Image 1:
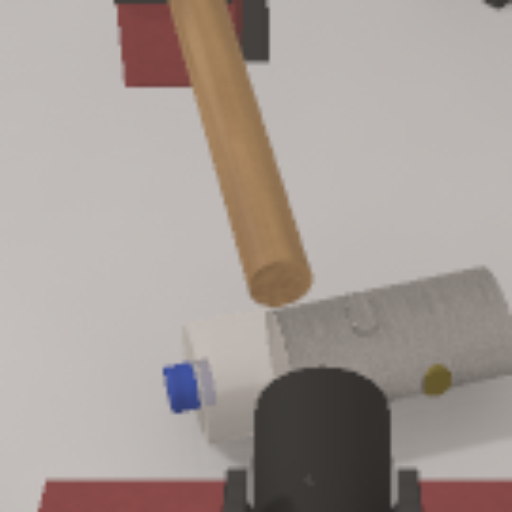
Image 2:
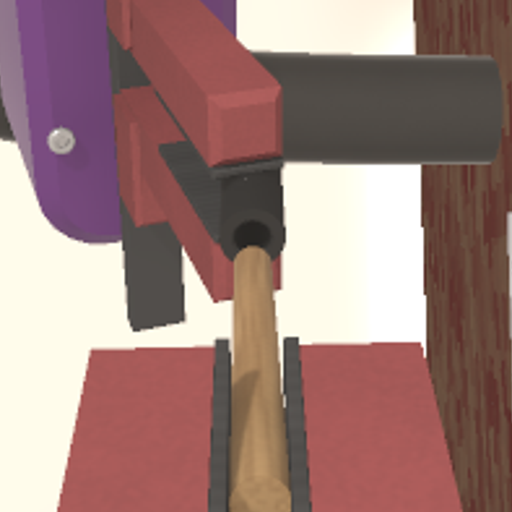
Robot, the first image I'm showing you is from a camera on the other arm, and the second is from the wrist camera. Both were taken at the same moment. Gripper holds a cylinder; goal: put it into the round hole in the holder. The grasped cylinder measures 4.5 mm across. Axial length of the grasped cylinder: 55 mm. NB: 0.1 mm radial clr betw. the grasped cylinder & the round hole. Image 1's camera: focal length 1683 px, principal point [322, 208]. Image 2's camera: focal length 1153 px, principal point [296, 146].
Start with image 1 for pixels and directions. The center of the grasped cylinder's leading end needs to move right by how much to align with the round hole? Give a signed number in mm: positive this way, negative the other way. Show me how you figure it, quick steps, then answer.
Tip at [280, 283], round hole at [322, 411]
Gap along the axis ≈ 11.2 mm
Pushed straight in, it lands at [277, 411]
Its miss has a component of 44.7 px left
Scale that way ≈ 15.73 px/mm
Offset = 44.7 / 15.73 = 2.8 mm
Answer: 2.8
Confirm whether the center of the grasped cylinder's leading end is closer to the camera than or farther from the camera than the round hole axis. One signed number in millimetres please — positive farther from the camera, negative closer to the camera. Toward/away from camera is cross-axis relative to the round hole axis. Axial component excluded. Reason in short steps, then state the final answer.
Image 1: tip at [280, 283], round hole at [322, 411]
Image 2: tip at [252, 264], round hole at [252, 238]
Let g be the gap along the axis, d the offset away from image 1's camera, and s the offset to the right in image 1
s ≈ -2.8 mm
In image 1 it looks 8.7 mm out along the axis: 0.77 g - 0.64 d - 0.01 s = 8.7
In image 2 it looks 0.0 mm across the axis (right is positive): 1.0 d + 0.02 s = 0.0
Solving: g = 11.3 mm, d = 0.1 mm
Answer: 0.1
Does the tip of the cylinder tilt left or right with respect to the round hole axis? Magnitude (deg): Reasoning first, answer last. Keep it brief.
Tip at [280, 283]
30 mm back along its center line: [203, 25]
If it were straight, that would be at [287, 17]
The difference has a component of 83.4 px left
At about 12.32 px/mm, that's 83.4 / 12.32 = 6.8 mm
Its rear end leans asin(6.8 / 30) = 13° that way, so its tip points right
Answer: right, 13 degrees
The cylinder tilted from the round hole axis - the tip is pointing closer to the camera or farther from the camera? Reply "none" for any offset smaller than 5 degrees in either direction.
none
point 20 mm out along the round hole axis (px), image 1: [322, 195]
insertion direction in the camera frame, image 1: [0.00, 0.69, -0.72]
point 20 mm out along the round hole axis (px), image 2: [253, 327]
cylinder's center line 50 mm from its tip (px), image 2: [259, 467]
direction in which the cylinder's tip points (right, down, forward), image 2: [-0.05, -0.21, 0.98]
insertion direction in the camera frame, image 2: [-0.04, -0.42, 0.91]
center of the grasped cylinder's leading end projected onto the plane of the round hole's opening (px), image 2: [252, 219]
